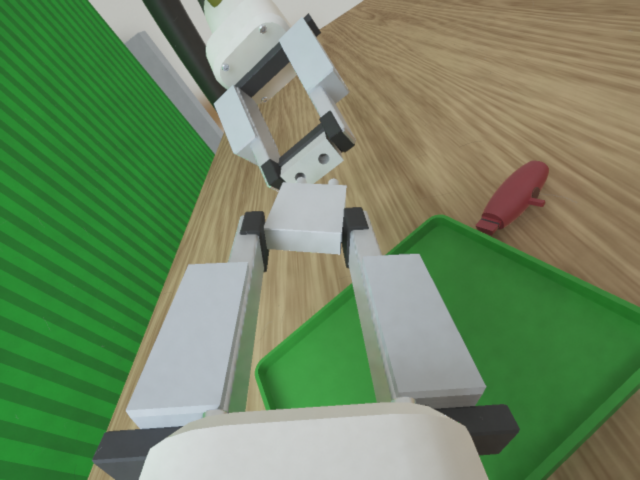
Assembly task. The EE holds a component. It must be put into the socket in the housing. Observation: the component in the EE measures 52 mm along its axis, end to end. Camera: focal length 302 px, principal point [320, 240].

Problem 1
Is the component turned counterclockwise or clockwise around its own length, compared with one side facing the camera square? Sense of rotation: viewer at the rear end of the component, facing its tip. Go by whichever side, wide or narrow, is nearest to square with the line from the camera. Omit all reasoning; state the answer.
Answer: Counterclockwise
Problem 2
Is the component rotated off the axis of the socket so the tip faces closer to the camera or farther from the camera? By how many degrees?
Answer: Closer, 1°
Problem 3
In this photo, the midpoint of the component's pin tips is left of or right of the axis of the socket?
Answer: Right
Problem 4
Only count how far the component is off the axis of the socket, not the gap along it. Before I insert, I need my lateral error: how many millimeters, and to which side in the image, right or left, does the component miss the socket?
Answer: 2 mm, right
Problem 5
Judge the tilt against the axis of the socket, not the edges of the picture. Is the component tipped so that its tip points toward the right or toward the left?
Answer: Its tip points toward the right.
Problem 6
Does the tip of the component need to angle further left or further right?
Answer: Further left
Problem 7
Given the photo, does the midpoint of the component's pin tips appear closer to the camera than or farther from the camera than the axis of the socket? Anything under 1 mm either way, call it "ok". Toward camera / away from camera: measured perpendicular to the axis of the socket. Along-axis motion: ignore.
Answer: Farther
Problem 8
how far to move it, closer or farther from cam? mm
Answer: closer, 2 mm
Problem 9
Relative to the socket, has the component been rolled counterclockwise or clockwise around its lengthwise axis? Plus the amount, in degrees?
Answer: Clockwise, 38°
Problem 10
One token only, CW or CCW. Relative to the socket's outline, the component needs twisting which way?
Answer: CCW
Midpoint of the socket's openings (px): [311, 168]
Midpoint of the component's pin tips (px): [317, 182]
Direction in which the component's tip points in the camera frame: [0.12, -0.63, 0.77]
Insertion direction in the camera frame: [-0.06, -0.60, 0.80]
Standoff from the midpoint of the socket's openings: 14 mm
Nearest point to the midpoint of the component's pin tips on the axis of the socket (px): [312, 178]
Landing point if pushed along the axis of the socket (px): [316, 171]
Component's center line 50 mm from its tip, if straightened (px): [324, 235]
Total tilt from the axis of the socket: 10°
